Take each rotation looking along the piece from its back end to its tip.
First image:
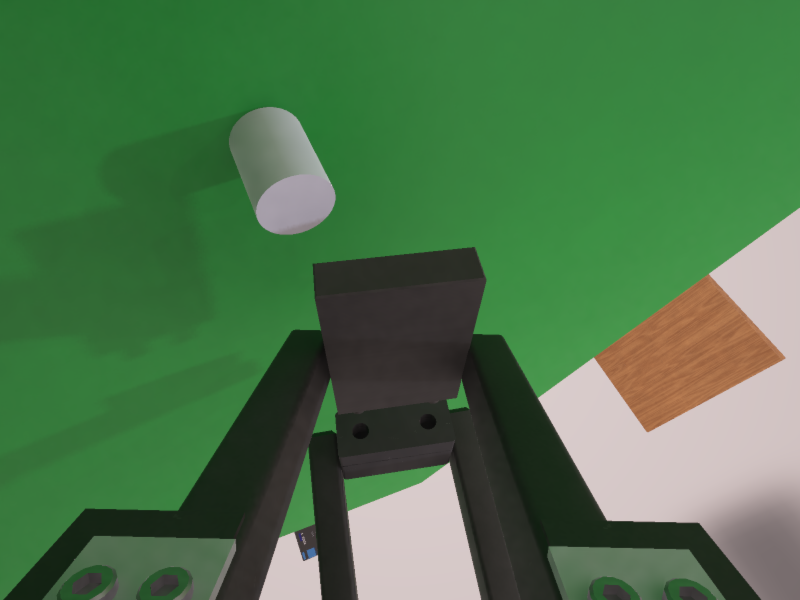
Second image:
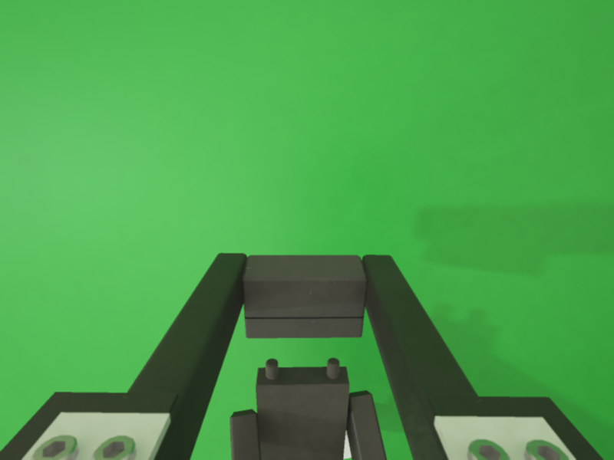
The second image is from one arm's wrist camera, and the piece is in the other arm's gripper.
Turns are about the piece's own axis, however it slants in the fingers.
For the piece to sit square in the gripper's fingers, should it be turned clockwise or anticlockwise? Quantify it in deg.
Clockwise, 10°
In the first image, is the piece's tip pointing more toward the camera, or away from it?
Away
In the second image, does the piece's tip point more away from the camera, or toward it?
Toward
